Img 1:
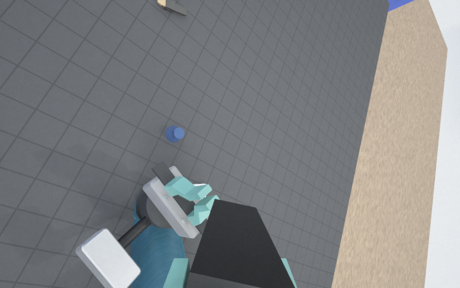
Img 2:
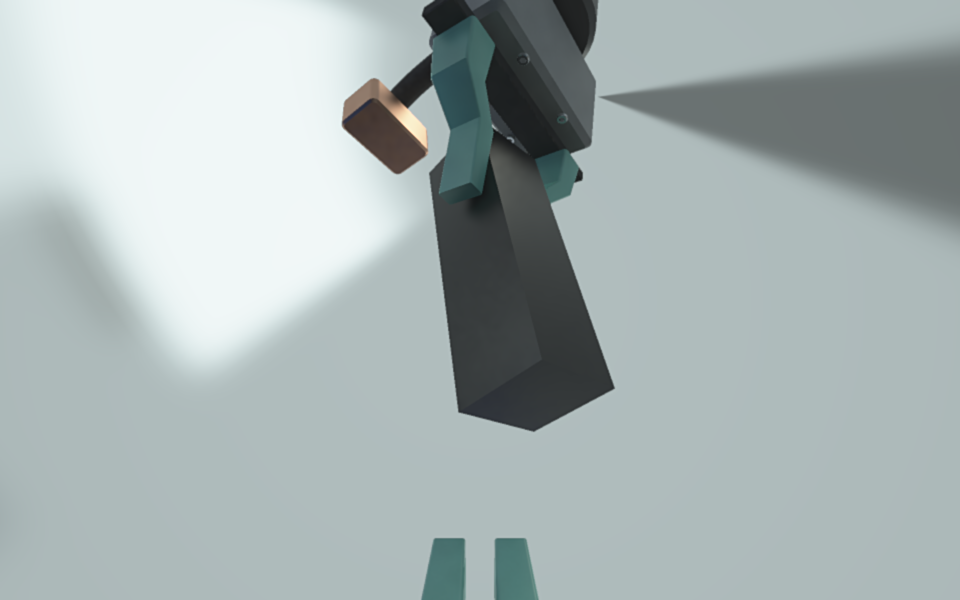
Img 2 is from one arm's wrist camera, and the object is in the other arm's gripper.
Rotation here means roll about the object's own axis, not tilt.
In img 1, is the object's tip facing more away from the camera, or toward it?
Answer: away

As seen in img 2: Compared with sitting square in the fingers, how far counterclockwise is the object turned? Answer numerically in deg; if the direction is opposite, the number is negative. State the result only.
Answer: 12
